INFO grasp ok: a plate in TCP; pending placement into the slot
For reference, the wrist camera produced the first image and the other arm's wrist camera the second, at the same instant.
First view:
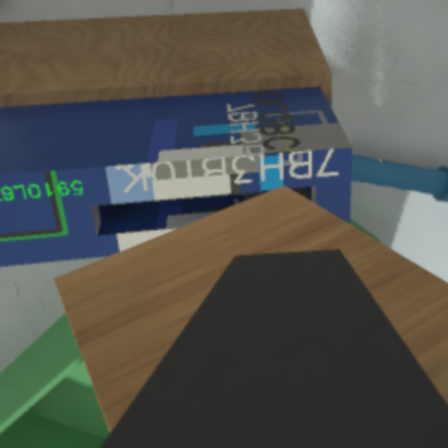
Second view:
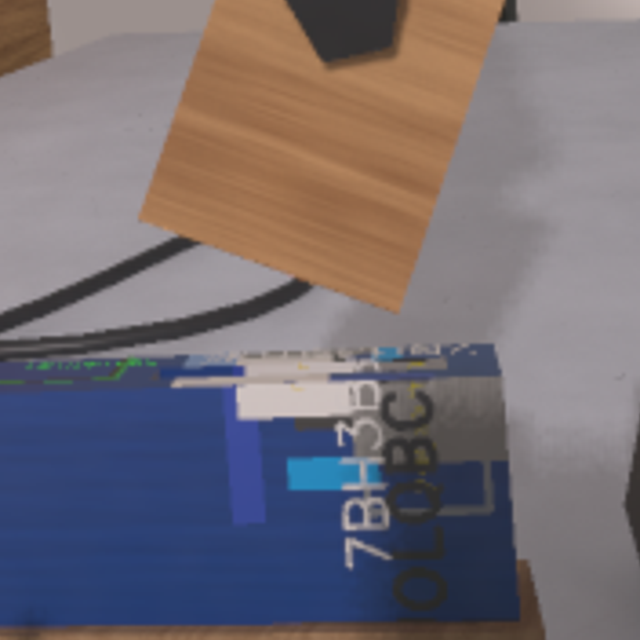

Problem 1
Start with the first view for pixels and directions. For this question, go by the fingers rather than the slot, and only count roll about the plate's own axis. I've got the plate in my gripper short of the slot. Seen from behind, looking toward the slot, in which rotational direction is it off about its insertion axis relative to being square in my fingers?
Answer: Clockwise

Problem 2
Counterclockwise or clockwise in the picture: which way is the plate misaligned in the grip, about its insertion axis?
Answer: clockwise

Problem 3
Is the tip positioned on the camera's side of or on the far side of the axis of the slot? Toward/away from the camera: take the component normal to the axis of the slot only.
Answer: Camera's side

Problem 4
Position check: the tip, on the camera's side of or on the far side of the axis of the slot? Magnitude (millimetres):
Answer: Camera's side, 3.6 mm

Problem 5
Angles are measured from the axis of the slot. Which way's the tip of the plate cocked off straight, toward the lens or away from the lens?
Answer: Away

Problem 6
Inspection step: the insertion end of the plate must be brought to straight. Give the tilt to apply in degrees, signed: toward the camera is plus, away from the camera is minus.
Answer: 12°

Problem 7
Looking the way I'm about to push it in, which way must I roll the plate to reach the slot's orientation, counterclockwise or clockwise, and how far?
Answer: Clockwise, 6°.

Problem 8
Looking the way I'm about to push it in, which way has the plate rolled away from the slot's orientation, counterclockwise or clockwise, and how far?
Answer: Counterclockwise, 6°.

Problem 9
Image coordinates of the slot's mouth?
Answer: (207, 210)

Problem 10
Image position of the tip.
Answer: (182, 239)

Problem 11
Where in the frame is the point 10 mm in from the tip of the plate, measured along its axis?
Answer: (205, 263)

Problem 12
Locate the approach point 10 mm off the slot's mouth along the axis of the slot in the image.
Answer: (207, 241)

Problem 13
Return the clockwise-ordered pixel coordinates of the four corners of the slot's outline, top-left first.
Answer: (90, 205), (315, 186), (315, 215), (96, 236)

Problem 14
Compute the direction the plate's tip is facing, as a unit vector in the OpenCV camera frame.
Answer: [-0.51, -0.20, 0.83]

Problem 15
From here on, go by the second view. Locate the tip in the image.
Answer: (266, 266)

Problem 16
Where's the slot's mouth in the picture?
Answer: (298, 368)

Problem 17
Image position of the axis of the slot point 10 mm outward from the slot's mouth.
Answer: (293, 300)

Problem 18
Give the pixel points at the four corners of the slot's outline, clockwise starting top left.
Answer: (158, 368), (446, 357), (447, 368), (150, 379)

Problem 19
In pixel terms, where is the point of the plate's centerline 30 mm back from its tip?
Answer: (332, 76)

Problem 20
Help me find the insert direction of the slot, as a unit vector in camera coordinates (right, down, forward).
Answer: [0.08, 1.00, 0.01]

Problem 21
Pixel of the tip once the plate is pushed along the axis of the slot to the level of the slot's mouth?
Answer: (273, 363)

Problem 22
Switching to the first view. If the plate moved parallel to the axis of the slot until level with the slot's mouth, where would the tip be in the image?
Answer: (185, 195)

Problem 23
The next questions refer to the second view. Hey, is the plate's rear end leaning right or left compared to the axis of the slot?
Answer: Right

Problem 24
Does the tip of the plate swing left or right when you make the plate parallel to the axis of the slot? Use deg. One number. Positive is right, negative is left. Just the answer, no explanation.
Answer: 24
